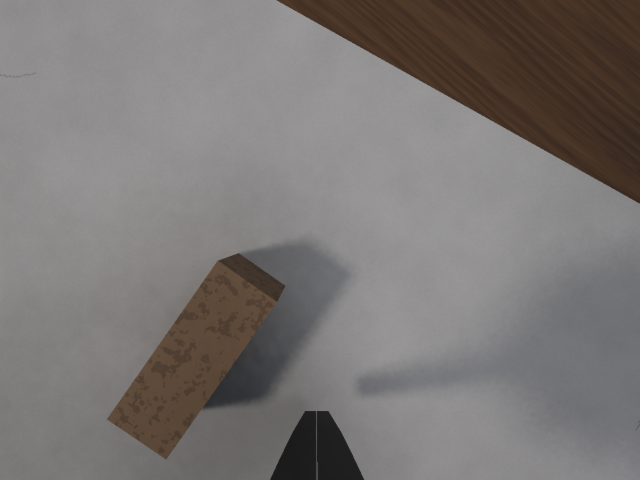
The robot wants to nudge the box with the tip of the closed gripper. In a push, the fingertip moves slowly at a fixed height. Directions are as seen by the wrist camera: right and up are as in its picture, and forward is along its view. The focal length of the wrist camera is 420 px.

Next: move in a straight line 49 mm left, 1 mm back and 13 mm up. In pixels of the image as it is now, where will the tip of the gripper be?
(185, 386)

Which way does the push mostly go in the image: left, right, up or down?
left

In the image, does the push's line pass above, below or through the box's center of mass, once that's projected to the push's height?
Below it

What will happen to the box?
It slides, and turns clockwise by about 25° (seen from above).
